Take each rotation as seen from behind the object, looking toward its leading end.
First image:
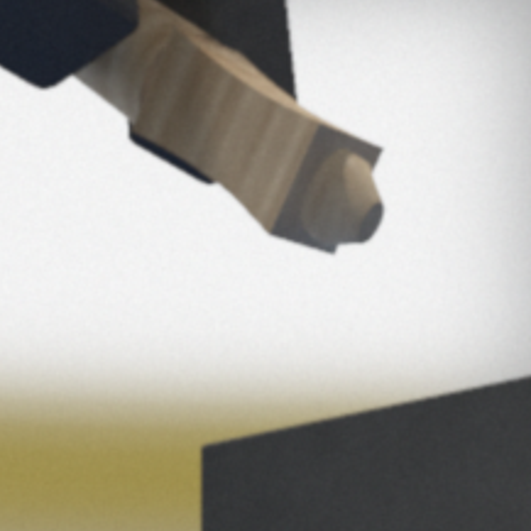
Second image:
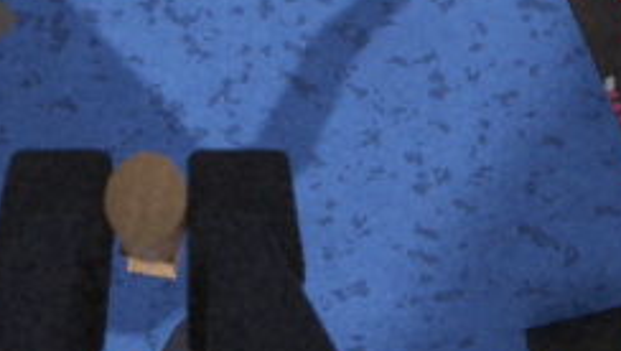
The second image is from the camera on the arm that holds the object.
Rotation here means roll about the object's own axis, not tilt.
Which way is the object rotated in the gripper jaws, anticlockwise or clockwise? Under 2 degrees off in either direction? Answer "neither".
Clockwise
